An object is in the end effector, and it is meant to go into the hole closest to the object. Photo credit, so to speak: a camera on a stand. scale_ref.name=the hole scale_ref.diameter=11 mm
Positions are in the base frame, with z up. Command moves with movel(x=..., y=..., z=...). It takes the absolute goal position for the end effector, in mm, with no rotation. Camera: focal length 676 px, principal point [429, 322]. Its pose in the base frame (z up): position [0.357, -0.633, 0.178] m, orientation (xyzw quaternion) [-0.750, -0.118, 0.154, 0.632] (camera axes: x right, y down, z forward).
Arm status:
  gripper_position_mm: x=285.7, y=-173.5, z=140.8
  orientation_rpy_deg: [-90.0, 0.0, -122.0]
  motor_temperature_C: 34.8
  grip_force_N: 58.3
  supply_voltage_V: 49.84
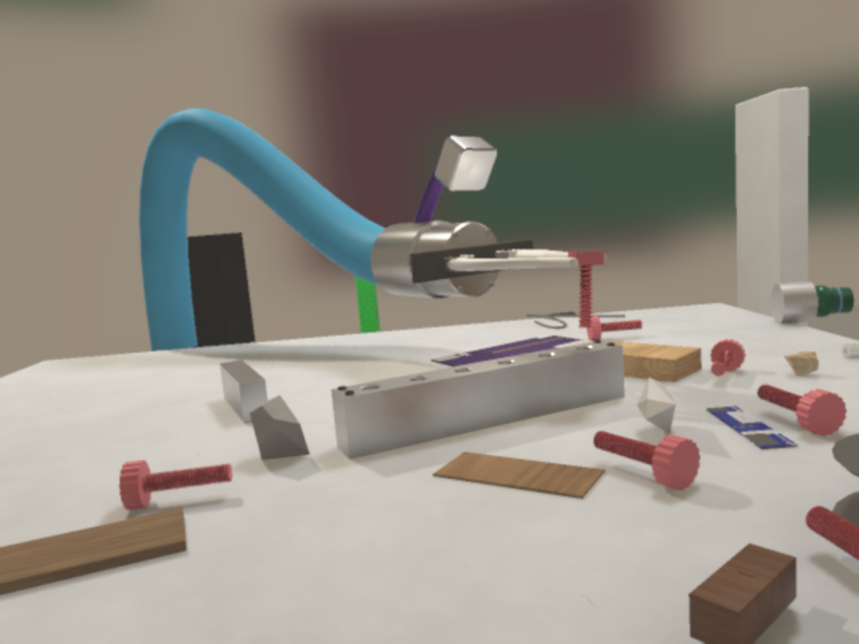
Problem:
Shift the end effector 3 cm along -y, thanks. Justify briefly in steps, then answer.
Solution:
Now at x=285.7, y=-173.5, z=140.8
Move by x=0.0, y=-30.0, z=0.0
x: 285.7 + 0.0 = 285.7
y: -173.5 - 30.0 = -203.5
z: 140.8 + 0.0 = 140.8
=> movel(x=285.7, y=-203.5, z=140.8)
